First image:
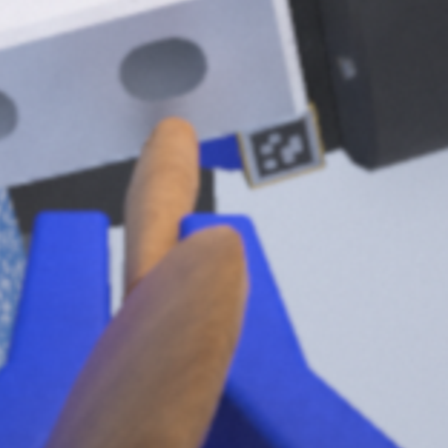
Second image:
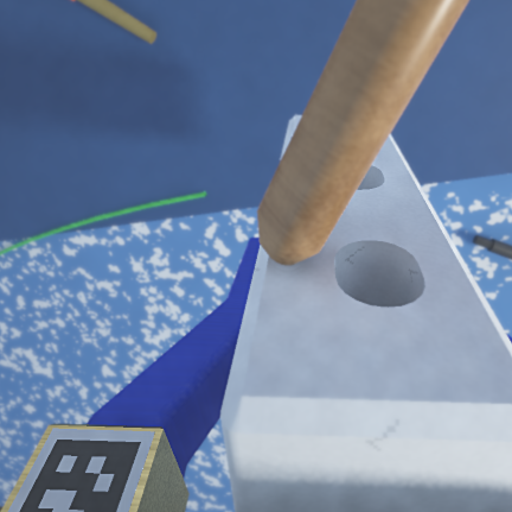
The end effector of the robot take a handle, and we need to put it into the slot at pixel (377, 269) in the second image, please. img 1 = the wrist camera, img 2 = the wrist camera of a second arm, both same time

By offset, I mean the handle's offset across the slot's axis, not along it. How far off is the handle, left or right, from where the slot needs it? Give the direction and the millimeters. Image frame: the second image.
14.2 mm left
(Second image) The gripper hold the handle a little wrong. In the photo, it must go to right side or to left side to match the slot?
Right side
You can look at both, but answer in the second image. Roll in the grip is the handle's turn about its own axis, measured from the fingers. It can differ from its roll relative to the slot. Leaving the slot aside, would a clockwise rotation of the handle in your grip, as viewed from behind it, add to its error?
Yes
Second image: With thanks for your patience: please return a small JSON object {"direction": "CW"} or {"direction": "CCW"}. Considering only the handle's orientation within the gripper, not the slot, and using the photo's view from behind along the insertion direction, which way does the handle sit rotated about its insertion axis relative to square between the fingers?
{"direction": "CW"}
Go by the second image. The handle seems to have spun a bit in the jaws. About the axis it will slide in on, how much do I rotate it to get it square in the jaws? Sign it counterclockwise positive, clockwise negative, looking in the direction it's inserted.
33°
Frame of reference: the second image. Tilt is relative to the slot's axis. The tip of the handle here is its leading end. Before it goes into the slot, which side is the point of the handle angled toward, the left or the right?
It's angled toward the left.
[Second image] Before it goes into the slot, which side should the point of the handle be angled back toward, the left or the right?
It should be angled back toward the right.
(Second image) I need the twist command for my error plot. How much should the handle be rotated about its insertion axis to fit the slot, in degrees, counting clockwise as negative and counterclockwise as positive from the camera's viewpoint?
-42°
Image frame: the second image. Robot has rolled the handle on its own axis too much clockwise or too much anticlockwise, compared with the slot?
anticlockwise
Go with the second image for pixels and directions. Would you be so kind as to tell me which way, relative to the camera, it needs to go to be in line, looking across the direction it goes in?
Toward the camera
